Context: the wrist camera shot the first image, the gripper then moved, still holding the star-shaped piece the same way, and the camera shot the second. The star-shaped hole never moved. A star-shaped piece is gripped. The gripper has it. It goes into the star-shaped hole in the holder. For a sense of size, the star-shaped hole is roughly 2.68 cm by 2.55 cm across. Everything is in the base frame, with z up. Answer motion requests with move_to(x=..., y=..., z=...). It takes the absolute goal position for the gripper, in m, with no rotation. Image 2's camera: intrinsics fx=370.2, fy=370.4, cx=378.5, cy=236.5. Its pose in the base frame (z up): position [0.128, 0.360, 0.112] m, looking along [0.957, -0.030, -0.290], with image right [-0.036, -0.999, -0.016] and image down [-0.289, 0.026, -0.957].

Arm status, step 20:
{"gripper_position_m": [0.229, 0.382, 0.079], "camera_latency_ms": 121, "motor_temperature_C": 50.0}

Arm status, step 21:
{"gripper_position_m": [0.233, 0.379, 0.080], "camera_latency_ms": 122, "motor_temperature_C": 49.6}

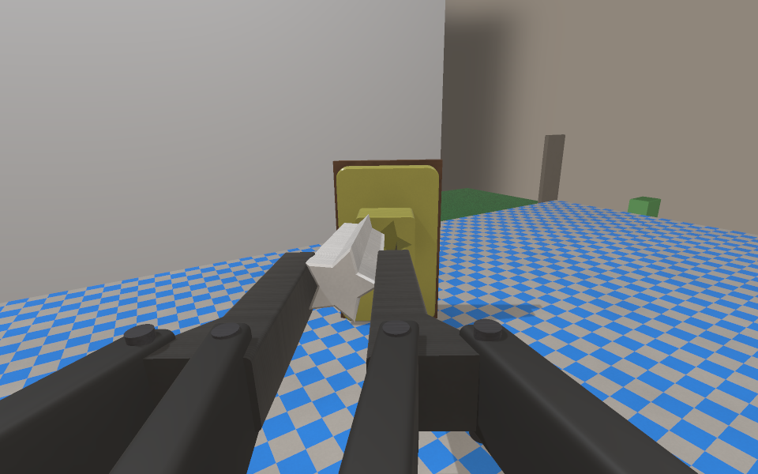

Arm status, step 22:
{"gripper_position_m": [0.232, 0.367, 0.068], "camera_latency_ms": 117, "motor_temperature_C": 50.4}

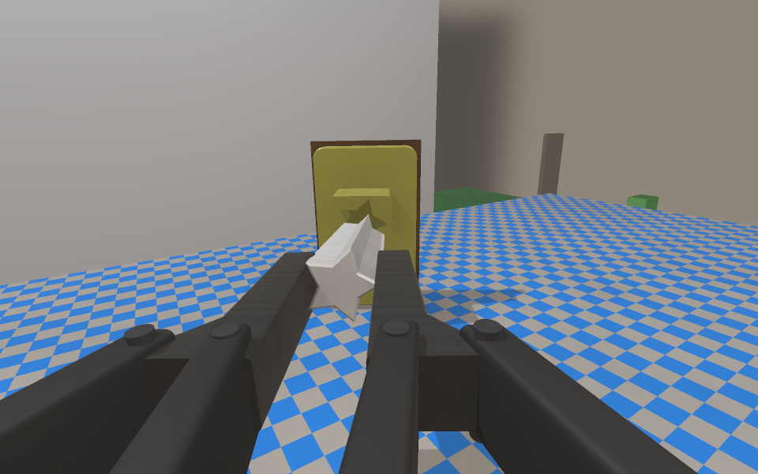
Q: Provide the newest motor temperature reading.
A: 50.4 C
